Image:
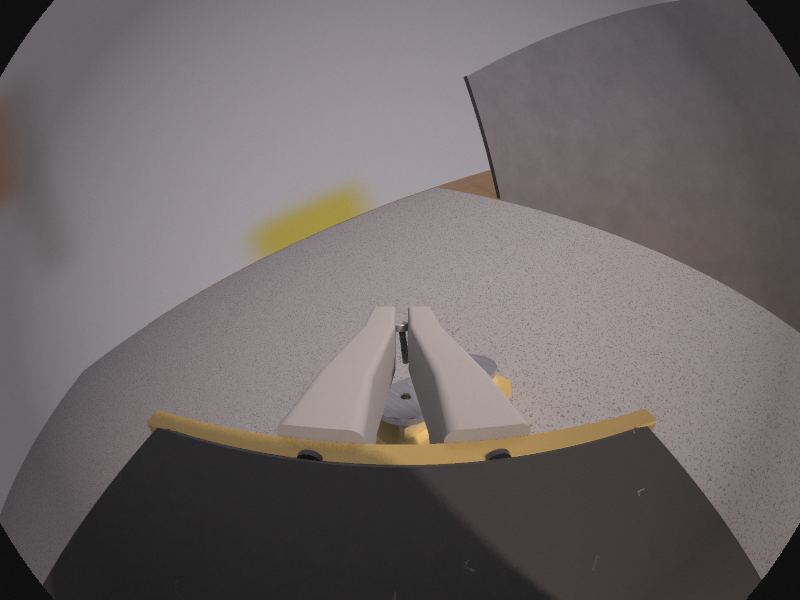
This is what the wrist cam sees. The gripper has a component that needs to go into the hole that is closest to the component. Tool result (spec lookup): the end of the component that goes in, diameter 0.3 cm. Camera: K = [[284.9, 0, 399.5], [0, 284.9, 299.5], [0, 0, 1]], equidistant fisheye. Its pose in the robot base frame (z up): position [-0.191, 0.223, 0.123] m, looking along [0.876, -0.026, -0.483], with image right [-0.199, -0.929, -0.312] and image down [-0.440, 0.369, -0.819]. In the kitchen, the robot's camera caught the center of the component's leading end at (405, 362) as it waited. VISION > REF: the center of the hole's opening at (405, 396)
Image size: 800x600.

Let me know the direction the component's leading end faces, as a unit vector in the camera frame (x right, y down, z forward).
[0.11, 0.96, 0.24]
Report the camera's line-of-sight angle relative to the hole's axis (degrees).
56 deg
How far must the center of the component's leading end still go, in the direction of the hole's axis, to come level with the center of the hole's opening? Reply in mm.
15.3 mm
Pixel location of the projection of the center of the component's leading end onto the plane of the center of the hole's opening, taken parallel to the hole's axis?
(405, 391)
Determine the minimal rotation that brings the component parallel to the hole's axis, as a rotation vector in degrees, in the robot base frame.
[6, -1, -2]
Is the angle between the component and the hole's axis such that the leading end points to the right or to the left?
Right
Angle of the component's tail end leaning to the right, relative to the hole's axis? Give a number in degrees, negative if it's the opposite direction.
-6
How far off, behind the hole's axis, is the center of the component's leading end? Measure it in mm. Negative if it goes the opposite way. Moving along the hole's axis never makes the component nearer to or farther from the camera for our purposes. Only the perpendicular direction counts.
3.6
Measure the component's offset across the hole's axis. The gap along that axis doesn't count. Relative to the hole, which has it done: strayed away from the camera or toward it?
away
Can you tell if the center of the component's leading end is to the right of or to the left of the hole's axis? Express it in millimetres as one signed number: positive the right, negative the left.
-0.1
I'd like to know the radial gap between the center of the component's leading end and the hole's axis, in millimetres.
3.6 mm
